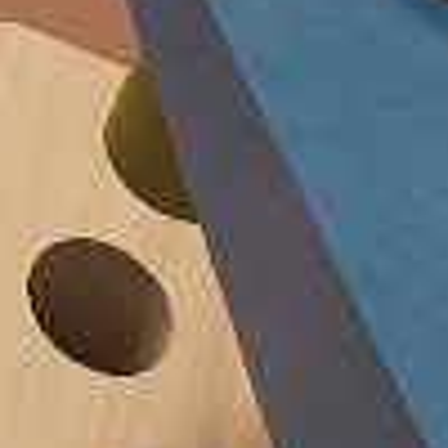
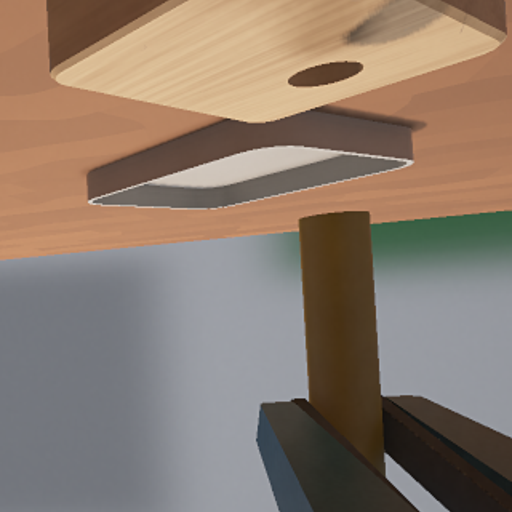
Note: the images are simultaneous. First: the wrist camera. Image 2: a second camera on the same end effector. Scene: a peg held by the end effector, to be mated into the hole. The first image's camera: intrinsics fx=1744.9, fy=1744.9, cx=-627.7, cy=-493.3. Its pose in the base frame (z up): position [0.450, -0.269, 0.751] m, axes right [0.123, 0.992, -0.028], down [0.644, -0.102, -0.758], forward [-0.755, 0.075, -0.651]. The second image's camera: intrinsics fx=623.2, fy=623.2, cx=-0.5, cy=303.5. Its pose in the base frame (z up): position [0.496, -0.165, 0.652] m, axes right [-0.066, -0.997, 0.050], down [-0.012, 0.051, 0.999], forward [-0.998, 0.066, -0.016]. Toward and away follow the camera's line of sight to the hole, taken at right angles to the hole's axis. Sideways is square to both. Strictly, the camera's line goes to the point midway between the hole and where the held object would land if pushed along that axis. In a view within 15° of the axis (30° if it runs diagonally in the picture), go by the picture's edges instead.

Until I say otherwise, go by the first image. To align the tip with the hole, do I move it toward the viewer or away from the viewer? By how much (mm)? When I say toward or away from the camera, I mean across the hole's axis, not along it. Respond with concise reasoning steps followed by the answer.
The first image: tip at [180, 154], hole at [99, 304]
The second image: tip at [333, 216], hole at [324, 74]
Let g be the gap along the axis, d the offset away from the first image's camera, and s the offset to the right in the first image
s ≈ 0.1 mm
In the first image it looks 11.3 mm out along the axis: 0.51 g + 0.86 d = 11.3
In the second image it looks 21.1 mm out along the axis: 0.95 g + 0.09 d - 0.29 s = 21.1
Solving: g = 22.2 mm, d = -0.1 mm
=> 0.1 mm away
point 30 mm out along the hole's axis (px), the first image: [213, 90]
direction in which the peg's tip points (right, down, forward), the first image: [0.03, 0.76, 0.65]
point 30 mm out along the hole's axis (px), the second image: [335, 266]
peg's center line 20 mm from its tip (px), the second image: [341, 345]
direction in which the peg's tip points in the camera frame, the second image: [-0.05, -1.00, 0.02]
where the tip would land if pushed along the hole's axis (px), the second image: [325, 74]
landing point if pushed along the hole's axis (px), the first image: [100, 306]
